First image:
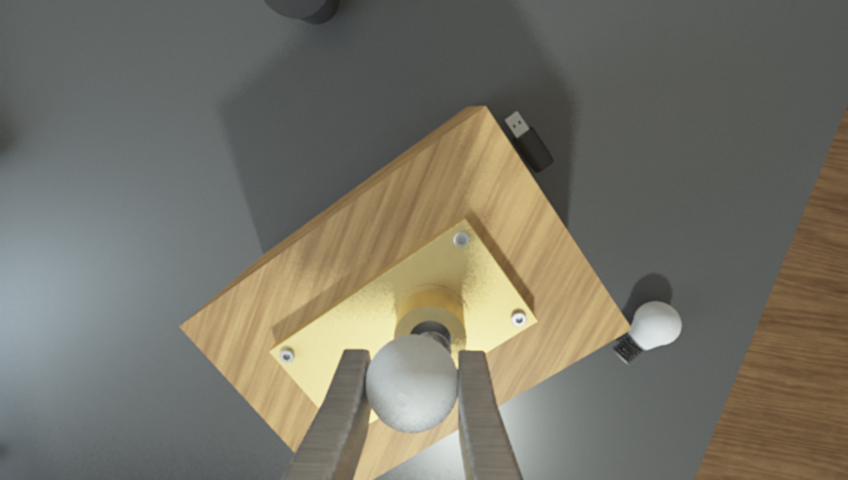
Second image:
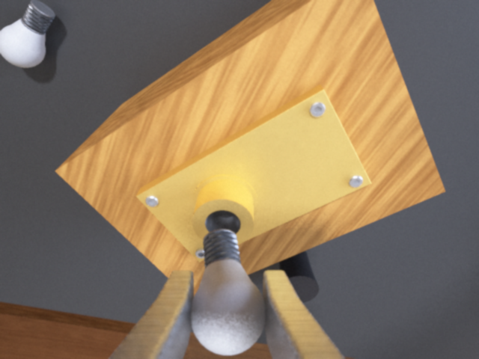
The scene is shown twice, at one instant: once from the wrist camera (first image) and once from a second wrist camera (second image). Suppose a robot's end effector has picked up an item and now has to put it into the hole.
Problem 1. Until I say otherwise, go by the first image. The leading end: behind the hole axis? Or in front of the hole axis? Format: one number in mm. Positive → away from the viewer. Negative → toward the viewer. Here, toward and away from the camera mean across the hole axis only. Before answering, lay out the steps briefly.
The first image: leading end at (432, 351), hole at (430, 340)
The second image: leading end at (219, 238), hole at (222, 224)
Let g be the gap along the axis, d the offset away from the first image's camera, and s the offset to the right in the first image
s ≈ 0.7 mm
In the first image it looks 3.6 mm out along the axis: 0.48 g + 0.88 d = 3.6
In the second image it looks 5.7 mm out along the axis: 0.64 g - 0.76 d + 0.03 s = 5.7
Solving: g = 8.3 mm, d = -0.5 mm
Final answer: -0.5
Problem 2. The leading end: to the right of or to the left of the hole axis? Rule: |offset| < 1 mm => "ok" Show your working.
Leading end at (432, 351), hole at (430, 340)
Gap along the axis ≈ 8.3 mm
Pushed straight in, it lands at (432, 339)
Its miss has a component of 2.0 px to the right
Scale that way ≈ 2.83 px/mm
Offset = 2.0 / 2.83 = 0.7 mm
Final answer: ok
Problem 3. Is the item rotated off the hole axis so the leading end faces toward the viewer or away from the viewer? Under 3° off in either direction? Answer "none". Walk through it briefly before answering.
Leading end at (432, 351)
30 mm back along its center line: (412, 382)
If it were straight, that would be at (431, 407)
The difference has a component of 21.9 px toward the viewer
At about 3.2 px/mm, that's 21.9 / 3.2 = 6.8 mm
Its back end leans asin(6.8 / 30) = 13° that way, so its leading end points away from the viewer
Final answer: Away
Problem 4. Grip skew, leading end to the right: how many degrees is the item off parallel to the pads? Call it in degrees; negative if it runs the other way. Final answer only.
7
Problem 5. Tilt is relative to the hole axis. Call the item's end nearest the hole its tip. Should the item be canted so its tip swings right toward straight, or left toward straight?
Left
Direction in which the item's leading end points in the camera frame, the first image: [0.20, -0.03, 0.98]
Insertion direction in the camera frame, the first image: [0.03, -0.26, 0.97]
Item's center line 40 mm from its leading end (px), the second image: (231, 344)
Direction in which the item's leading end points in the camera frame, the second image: [-0.14, -0.70, 0.70]
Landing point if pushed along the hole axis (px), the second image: (221, 225)
